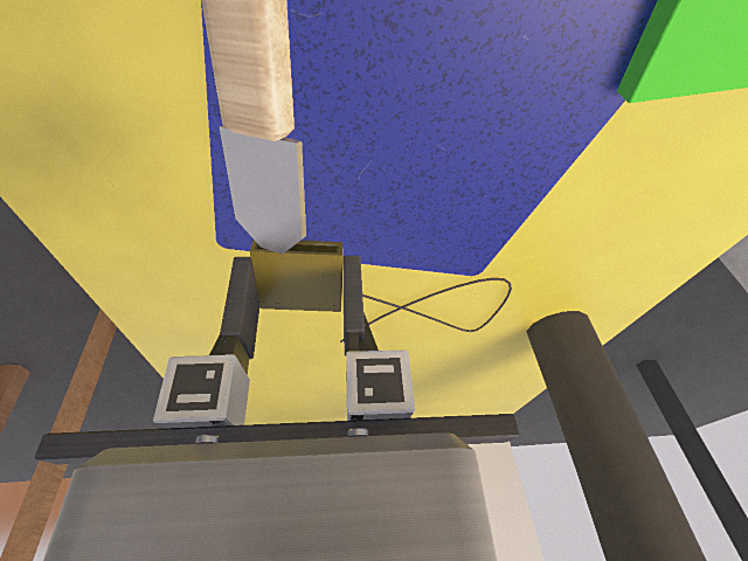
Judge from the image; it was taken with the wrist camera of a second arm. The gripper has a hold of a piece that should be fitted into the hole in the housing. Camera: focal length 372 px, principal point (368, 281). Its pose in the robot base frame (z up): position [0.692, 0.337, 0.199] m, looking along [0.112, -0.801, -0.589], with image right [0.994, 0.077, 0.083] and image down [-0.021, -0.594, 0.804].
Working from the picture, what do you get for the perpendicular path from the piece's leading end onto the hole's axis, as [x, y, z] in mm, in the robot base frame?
[7.4, -0.4, -2.0]
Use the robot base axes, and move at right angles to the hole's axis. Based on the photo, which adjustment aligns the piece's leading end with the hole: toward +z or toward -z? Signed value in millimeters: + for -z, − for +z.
+2.0
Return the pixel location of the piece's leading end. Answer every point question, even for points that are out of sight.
(272, 250)
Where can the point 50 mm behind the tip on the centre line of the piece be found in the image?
(251, 62)
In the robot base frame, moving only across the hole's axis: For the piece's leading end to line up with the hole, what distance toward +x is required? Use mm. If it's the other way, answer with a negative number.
+7.4
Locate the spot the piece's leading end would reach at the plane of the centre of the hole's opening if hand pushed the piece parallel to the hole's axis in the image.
(272, 250)
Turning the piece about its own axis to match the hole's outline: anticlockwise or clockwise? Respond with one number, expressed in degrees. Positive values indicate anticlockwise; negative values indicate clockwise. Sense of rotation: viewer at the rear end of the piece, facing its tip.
+25
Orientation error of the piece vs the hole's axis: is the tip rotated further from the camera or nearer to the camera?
nearer
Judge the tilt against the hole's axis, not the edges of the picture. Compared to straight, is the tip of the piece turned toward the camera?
Yes
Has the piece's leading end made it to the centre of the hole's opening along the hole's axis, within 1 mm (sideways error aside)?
yes
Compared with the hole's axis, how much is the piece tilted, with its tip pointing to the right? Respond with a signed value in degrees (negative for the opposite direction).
-1
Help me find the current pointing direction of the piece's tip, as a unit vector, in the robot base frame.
[-0.01, -0.96, 0.28]
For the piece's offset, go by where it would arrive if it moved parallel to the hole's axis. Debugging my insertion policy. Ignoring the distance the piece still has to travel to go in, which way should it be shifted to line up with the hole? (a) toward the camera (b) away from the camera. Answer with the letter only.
b
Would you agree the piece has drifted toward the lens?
Yes
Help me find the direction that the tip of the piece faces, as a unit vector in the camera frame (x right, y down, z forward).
[-0.06, 0.79, 0.60]
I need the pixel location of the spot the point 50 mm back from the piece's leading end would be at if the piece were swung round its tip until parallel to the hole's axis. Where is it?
(247, 65)
